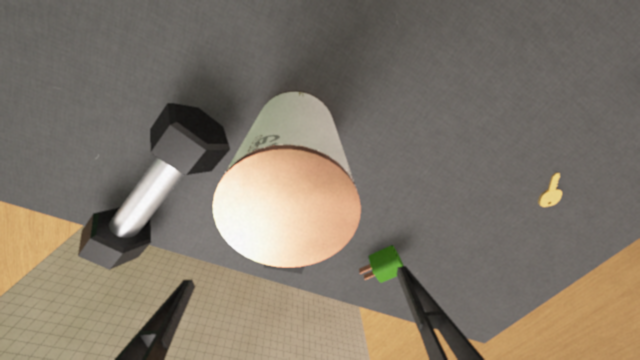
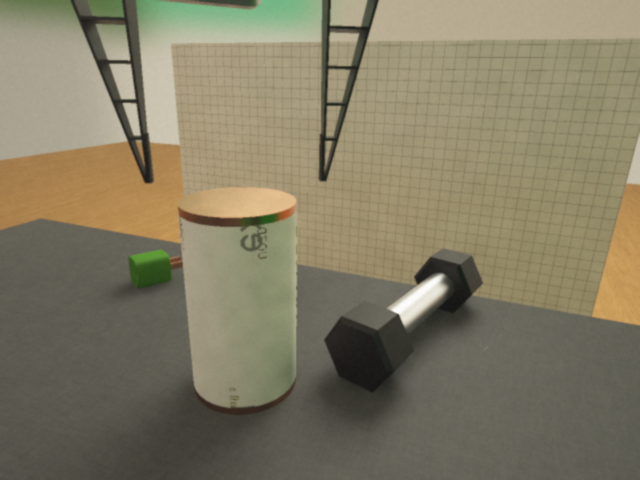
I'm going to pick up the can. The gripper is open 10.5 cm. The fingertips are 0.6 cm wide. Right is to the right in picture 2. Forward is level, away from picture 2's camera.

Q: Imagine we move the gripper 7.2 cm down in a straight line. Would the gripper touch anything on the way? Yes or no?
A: No
